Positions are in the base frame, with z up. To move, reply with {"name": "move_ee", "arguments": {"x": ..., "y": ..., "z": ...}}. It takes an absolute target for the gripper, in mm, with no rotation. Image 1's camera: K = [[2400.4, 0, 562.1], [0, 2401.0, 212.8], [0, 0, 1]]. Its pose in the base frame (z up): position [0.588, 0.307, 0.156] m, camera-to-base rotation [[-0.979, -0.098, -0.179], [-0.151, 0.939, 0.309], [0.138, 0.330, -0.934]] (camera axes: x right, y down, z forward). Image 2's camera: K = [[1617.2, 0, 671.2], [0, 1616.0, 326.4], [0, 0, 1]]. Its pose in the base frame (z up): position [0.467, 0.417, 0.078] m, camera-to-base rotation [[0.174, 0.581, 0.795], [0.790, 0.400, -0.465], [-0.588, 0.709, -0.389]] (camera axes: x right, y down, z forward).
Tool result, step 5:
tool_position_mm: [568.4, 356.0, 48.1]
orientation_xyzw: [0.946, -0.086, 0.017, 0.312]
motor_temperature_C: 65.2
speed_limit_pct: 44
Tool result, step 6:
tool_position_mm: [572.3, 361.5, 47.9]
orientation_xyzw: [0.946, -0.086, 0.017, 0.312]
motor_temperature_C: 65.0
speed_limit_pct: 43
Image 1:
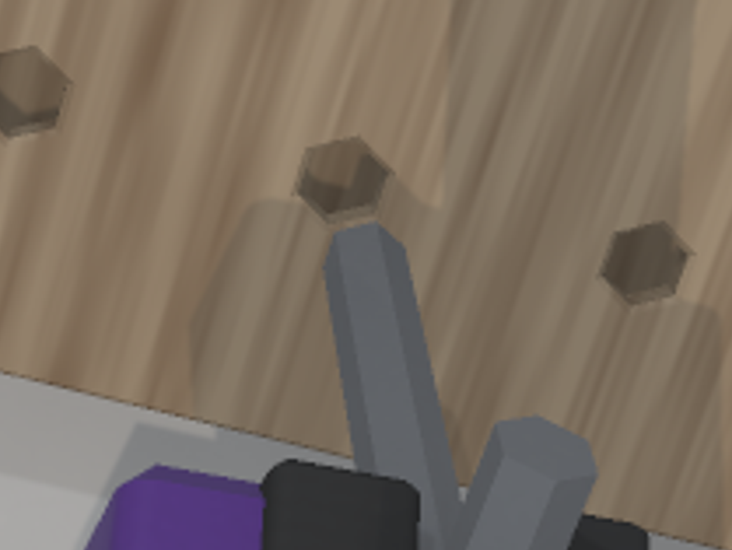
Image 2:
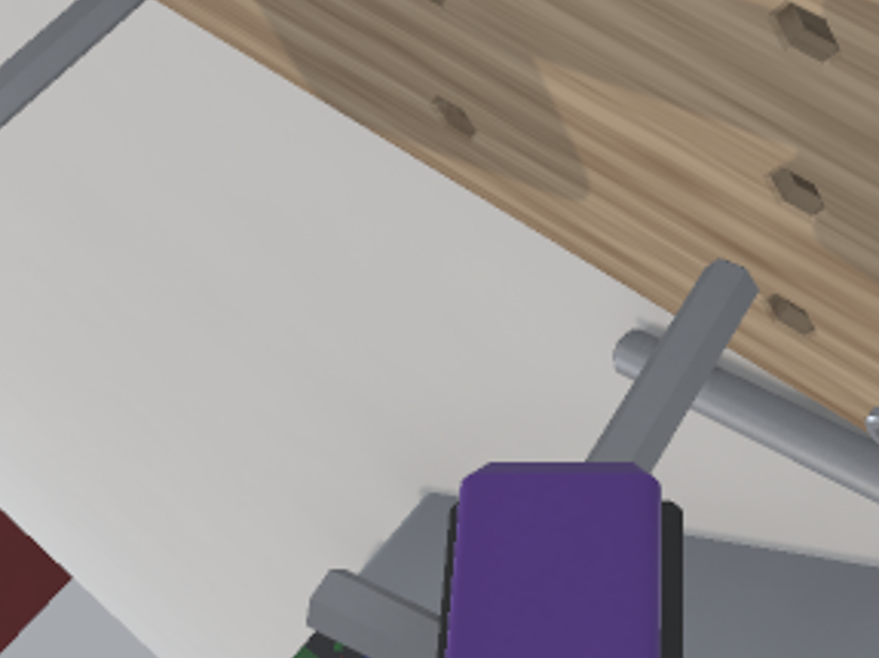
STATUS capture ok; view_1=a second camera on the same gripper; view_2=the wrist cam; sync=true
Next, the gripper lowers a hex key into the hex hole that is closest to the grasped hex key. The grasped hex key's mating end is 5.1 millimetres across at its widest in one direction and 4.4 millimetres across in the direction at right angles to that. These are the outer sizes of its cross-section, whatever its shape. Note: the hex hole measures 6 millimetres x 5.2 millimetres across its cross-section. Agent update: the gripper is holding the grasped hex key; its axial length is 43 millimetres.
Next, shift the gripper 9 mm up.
{"name": "move_ee", "arguments": {"x": 572.3, "y": 361.5, "z": 56.9}}

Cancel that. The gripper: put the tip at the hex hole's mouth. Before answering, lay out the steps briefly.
Now at [572.3, 361.5, 47.9]
Move by [0.8, -0.8, -10.5]
x: 572.3 + 0.8 = 573.1
y: 361.5 - 0.8 = 360.7
z: 47.9 - 10.5 = 37.4
Answer: {"name": "move_ee", "arguments": {"x": 573.1, "y": 360.7, "z": 37.4}}
